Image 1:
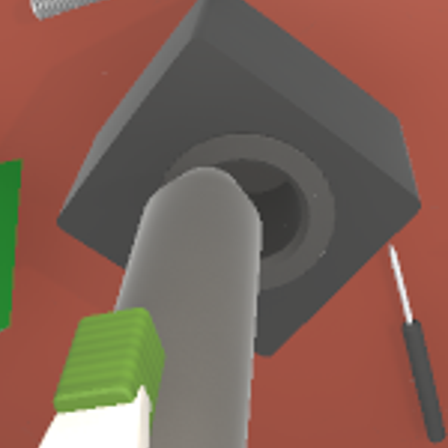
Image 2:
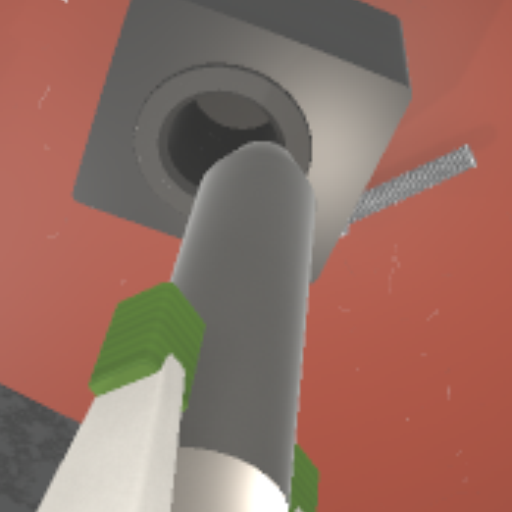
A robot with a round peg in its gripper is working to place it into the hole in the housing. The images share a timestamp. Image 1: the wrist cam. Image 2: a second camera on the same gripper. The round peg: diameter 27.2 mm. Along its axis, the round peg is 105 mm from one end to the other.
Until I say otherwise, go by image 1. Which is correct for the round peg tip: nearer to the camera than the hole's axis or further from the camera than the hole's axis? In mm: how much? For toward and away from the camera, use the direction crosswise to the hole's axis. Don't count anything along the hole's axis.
5.5 mm nearer
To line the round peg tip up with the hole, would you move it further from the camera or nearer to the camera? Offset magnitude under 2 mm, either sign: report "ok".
further
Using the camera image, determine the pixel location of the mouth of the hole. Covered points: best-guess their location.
[245, 217]
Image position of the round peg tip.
[207, 196]
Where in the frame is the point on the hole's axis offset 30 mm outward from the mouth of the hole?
[238, 284]
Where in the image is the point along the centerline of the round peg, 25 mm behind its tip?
[197, 250]
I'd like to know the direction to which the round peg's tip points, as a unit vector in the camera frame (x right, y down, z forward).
[0.08, -0.62, 0.78]
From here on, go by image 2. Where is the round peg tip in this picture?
[263, 169]
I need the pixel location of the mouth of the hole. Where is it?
[221, 149]
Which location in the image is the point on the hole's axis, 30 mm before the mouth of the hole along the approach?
[203, 213]
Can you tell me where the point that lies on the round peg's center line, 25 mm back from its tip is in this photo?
[252, 223]
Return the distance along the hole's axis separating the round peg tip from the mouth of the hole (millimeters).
2.3
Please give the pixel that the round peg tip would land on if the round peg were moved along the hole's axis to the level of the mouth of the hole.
[263, 165]
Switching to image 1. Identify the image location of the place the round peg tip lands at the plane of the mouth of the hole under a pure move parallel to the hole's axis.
[208, 191]
